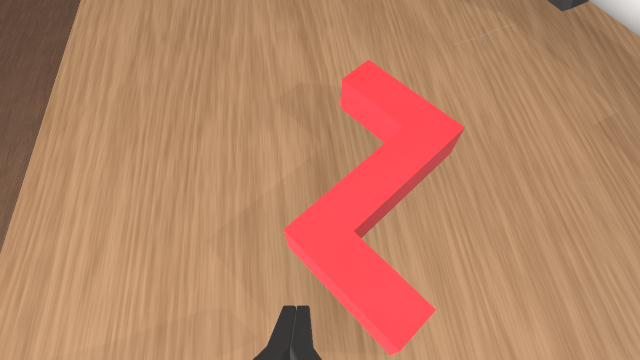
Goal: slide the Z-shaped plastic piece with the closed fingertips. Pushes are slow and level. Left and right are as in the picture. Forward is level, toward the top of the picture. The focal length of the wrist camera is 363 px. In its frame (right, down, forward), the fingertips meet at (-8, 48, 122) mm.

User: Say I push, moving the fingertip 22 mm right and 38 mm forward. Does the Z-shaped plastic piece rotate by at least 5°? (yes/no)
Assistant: no
